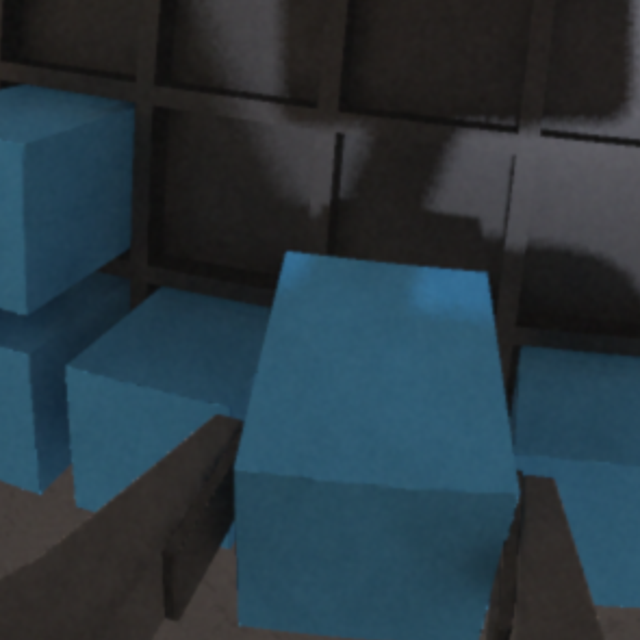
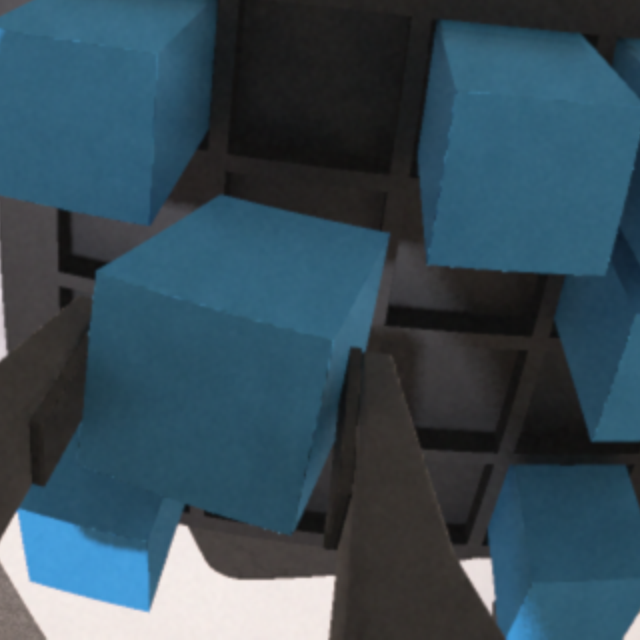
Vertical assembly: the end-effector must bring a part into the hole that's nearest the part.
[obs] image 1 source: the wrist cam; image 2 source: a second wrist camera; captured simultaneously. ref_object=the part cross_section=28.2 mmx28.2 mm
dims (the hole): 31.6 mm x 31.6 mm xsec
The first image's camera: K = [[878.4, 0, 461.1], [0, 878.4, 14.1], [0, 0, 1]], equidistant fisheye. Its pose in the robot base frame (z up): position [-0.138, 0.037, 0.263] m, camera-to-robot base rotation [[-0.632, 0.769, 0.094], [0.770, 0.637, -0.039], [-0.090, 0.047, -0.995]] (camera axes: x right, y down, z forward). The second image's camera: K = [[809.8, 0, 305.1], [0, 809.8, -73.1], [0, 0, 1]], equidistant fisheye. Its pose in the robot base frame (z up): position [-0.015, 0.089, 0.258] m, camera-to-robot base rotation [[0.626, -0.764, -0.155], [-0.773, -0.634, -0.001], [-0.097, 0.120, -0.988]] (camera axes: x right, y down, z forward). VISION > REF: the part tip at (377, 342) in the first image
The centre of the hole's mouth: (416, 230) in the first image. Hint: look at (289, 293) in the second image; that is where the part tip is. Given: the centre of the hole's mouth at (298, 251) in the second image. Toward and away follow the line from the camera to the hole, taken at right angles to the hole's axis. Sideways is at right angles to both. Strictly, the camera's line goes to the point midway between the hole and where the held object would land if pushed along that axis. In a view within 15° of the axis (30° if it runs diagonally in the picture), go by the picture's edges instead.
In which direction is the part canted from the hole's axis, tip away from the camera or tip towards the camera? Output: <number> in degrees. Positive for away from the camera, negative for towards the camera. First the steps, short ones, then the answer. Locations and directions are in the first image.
Tip at (377, 342)
30 mm back along its center line: (370, 486)
If it were straight, that would be at (331, 442)
The difference has a component of 28.2 px away from the camera
At about 6.75 px/mm, that's 28.2 / 6.75 = 4.2 mm
Its rear end leans asin(4.2 / 30) = 8° that way, so its tip points towards the camera
Answer: -8

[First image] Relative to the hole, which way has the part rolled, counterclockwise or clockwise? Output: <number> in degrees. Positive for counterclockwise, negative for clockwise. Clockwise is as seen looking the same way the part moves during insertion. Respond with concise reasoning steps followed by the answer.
Across its tip, its midline runs from (281, 331) to (472, 350)
Matched to the hole, that would run from (281, 334) to (472, 348)
So it's rolled about 2° clockwise
Answer: -2

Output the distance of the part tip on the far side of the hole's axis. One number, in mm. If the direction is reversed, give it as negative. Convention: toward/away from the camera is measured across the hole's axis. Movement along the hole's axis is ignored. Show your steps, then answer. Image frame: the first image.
The first image: tip at (377, 342), hole at (416, 230)
The second image: tip at (289, 293), hole at (298, 251)
Let g be the gap along the axis, d the offset away from the first image's camera, and s the offset to the right in the first image
s ≈ 2.0 mm
In the first image it looks 17.6 mm out along the axis: 0.32 g + 0.95 d - 0.02 s = 17.6
In the second image it looks 7.2 mm out along the axis: 0.51 g - 0.84 d - 0.2 s = 7.2
Solving: g = 29.3 mm, d = 8.7 mm
Answer: 8.7

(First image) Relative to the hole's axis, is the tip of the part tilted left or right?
Left

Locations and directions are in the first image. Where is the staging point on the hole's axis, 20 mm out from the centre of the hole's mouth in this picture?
(397, 267)

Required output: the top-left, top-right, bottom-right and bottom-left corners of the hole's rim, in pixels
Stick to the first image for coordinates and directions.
(335, 132), (516, 154), (495, 323), (322, 299)

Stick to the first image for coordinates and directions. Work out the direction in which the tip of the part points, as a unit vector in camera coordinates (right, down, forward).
[-0.05, -0.26, 0.96]

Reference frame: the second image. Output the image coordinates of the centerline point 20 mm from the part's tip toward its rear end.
(253, 339)

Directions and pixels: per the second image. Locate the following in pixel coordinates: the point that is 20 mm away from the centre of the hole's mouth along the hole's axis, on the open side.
(286, 305)

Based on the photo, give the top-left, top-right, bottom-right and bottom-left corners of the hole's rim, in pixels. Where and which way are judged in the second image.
(225, 171), (387, 192), (366, 324), (216, 303)

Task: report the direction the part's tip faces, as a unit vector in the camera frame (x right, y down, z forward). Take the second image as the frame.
[0.23, 0.10, 0.97]

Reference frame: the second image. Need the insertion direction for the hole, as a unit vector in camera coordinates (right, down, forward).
[0.10, -0.12, 0.99]

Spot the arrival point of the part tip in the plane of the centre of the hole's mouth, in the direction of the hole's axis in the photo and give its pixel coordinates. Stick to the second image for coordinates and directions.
(306, 214)

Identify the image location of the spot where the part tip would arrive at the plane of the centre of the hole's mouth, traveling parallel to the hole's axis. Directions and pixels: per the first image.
(407, 276)
